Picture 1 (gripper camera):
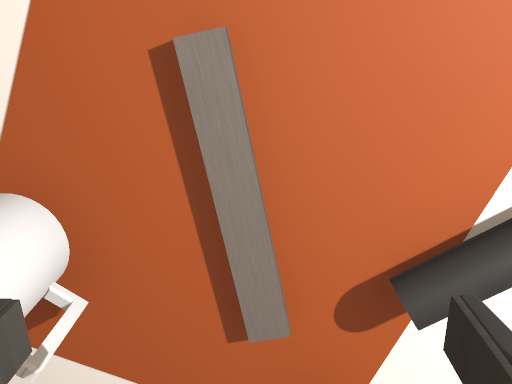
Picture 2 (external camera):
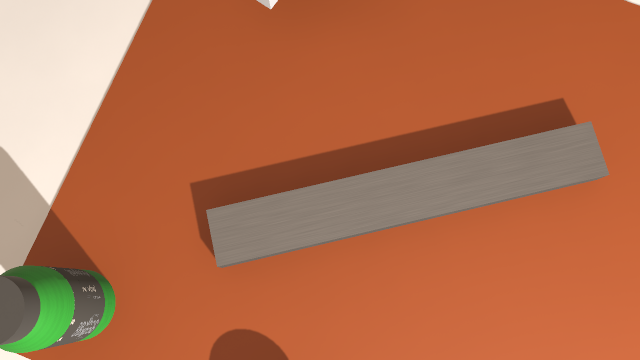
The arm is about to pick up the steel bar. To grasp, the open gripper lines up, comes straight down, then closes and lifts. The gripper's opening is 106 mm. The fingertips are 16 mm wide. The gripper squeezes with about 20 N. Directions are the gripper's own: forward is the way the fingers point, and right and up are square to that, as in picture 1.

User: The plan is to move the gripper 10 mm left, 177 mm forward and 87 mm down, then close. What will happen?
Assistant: It swings in the fingers, since they grip too far from its center of mass.
